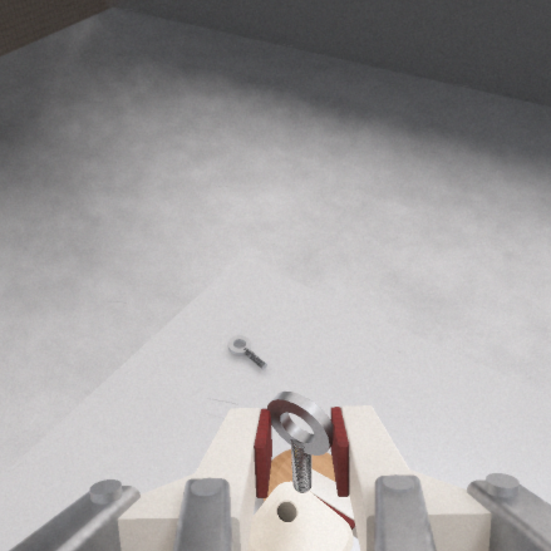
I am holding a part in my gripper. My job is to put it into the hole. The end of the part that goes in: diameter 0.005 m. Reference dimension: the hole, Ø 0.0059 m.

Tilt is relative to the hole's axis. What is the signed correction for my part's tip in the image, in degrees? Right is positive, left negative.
-16°
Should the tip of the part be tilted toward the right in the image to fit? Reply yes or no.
no
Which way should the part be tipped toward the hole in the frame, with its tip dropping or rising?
rising
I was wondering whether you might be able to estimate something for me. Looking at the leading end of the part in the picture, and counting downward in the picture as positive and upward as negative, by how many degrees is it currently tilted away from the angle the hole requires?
+12°
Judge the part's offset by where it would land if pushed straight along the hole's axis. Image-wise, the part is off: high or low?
High
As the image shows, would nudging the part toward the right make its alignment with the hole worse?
No
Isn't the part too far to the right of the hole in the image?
No
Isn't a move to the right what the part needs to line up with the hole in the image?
Yes
